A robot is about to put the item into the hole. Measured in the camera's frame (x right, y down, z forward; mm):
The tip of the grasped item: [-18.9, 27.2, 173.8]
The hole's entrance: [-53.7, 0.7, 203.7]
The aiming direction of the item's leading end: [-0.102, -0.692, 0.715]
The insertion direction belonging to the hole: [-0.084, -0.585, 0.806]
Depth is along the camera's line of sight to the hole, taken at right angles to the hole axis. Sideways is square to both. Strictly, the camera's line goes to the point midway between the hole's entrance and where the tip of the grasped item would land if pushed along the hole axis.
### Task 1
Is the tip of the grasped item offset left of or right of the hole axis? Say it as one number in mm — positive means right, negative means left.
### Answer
31.5
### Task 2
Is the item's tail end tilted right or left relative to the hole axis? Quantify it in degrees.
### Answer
Right, 2.6°
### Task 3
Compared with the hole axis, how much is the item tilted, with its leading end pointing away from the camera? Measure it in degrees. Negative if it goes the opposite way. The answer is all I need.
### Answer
-7.7
